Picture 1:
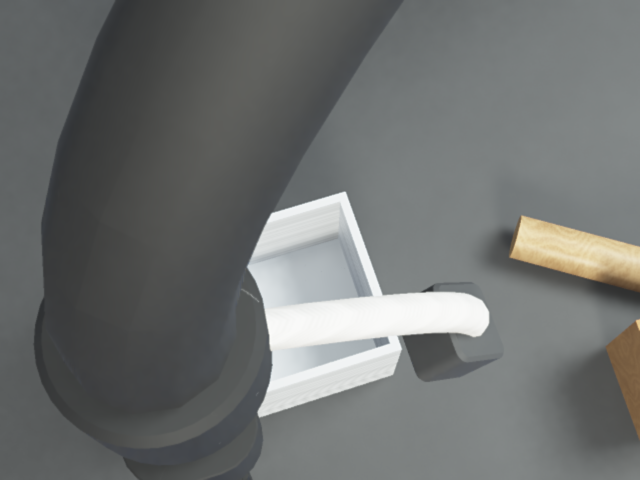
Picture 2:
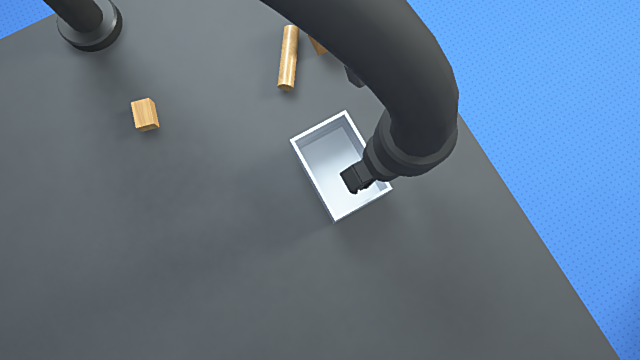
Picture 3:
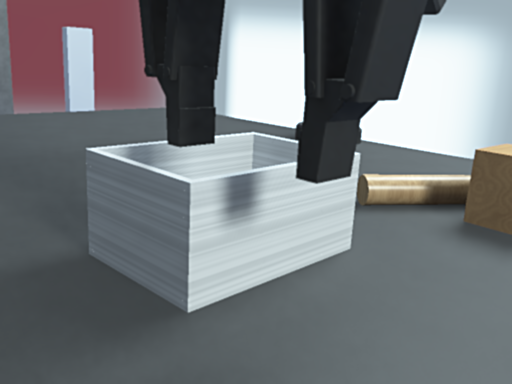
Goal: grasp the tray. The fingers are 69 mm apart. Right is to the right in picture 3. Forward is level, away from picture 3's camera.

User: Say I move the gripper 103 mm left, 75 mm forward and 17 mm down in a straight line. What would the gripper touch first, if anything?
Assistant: The tray
